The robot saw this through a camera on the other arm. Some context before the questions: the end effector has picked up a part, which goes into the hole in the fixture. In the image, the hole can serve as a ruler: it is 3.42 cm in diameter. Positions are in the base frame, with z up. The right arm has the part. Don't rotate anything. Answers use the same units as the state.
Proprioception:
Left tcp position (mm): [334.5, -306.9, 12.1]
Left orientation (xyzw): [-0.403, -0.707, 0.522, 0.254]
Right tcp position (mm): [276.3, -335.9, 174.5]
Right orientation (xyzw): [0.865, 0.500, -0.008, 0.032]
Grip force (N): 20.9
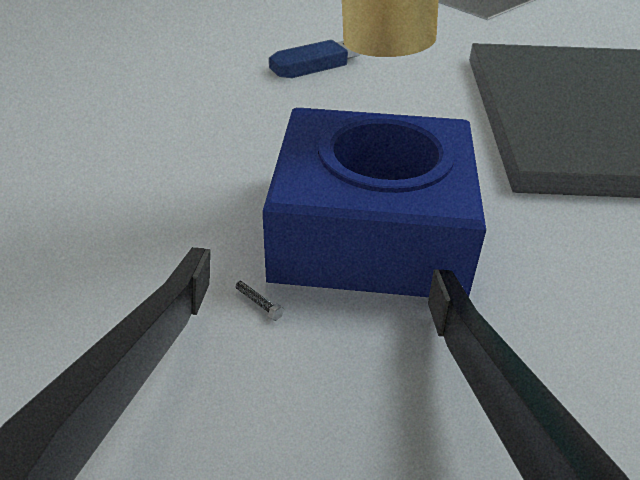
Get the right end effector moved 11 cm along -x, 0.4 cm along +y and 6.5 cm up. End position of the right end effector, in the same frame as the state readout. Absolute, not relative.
[166.3, -331.9, 239.5]
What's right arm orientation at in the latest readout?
[0.865, 0.500, -0.008, 0.032]
